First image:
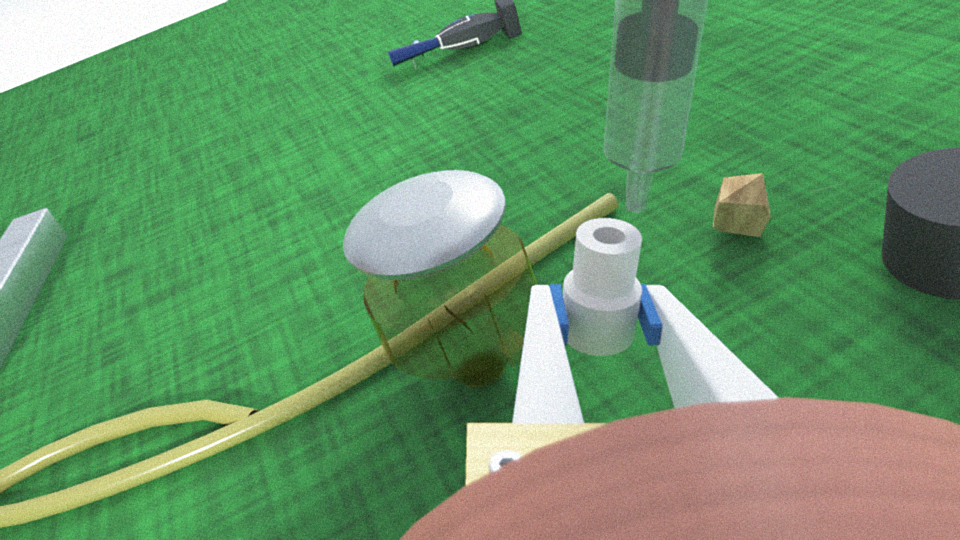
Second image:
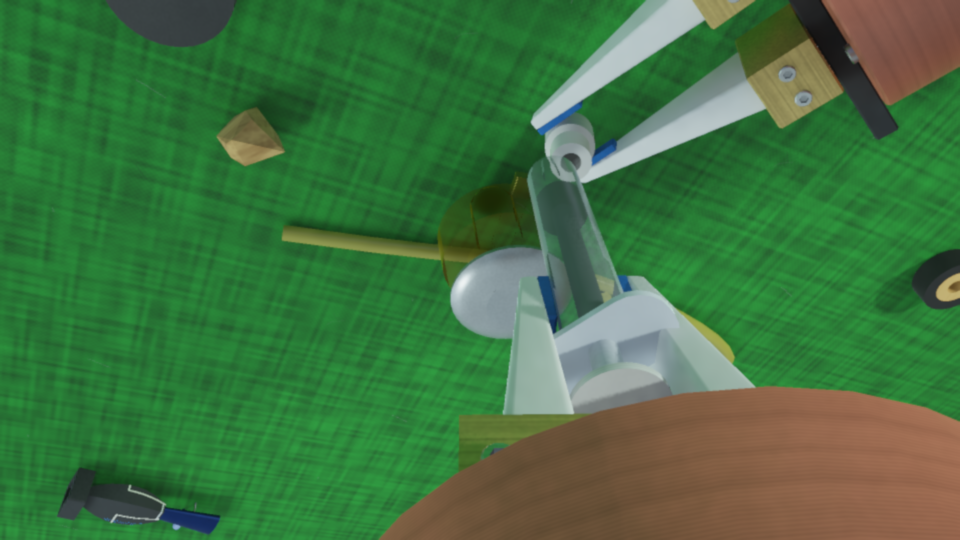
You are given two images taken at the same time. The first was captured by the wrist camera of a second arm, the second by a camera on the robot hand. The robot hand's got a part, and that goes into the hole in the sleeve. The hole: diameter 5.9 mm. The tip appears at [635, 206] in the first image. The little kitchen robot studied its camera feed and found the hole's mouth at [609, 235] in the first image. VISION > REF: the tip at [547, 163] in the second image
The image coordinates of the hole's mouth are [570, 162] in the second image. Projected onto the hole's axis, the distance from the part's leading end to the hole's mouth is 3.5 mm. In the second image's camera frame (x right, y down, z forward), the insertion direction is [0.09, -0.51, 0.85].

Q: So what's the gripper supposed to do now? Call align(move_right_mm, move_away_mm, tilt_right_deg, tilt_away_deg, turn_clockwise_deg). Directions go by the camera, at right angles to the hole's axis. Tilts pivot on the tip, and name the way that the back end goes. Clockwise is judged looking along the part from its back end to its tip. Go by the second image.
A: align(6.4, 1.6, -6, 1, 0)
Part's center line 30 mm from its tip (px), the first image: [654, 50]
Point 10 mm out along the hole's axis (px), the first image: [615, 186]
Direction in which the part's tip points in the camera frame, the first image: [0.05, 0.74, 0.67]
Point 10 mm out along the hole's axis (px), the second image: [571, 176]
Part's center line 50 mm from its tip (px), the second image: [572, 245]
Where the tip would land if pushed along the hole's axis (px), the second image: [547, 158]
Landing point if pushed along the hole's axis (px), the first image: [633, 223]
